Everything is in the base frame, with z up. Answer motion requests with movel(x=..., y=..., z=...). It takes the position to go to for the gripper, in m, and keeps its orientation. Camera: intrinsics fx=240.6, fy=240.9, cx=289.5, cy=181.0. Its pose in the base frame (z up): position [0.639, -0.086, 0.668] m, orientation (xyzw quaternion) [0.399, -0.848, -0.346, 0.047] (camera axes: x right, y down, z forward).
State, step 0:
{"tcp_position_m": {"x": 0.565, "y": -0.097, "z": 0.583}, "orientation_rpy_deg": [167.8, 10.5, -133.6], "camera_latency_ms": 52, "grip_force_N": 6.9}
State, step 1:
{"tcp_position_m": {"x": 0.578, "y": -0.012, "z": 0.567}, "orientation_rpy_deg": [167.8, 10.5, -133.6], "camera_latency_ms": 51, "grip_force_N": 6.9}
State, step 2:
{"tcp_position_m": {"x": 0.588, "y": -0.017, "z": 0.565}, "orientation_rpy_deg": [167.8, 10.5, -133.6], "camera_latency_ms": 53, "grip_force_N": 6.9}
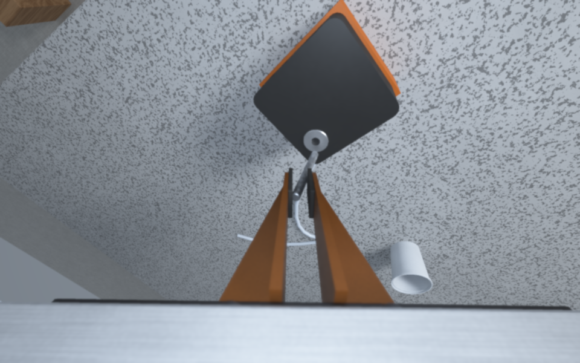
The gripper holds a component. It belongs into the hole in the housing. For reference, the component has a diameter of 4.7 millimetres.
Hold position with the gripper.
movel(x=0.588, y=-0.017, z=0.565)
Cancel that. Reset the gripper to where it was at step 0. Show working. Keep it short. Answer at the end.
Now at {"x": 0.588, "y": -0.017, "z": 0.565}
Move by {"x": -0.023, "y": -0.080, "z": 0.018}
x: 0.588 - 0.023 = 0.565
y: -0.017 - 0.080 = -0.097
z: 0.565 + 0.018 = 0.583
Answer: movel(x=0.565, y=-0.097, z=0.583)
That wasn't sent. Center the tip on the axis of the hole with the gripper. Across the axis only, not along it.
movel(x=0.593, y=-0.021, z=0.565)
